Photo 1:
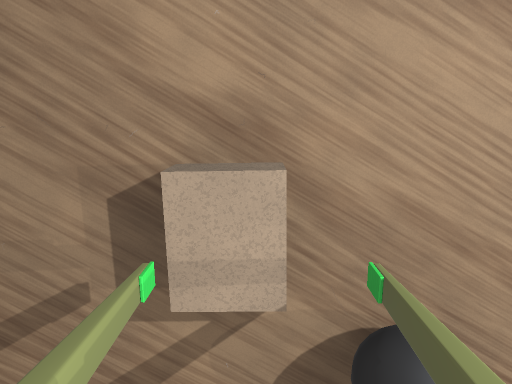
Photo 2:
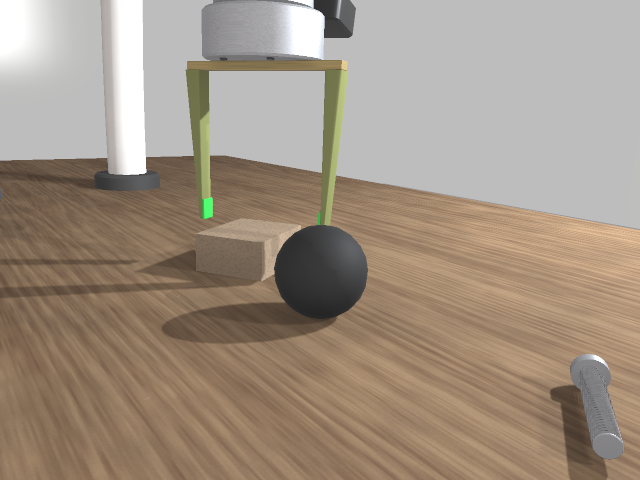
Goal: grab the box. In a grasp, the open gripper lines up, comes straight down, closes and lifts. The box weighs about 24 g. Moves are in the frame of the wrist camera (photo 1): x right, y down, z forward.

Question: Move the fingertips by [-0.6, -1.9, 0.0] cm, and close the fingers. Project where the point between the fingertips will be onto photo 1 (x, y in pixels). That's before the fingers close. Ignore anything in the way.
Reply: [246, 228]

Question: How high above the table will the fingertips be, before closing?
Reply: 3.1 cm

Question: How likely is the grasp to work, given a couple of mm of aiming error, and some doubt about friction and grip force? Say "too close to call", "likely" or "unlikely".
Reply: unlikely

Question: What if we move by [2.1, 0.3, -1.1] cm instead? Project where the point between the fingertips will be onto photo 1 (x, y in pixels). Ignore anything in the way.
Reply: [313, 287]

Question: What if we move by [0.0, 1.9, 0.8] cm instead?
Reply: [260, 311]
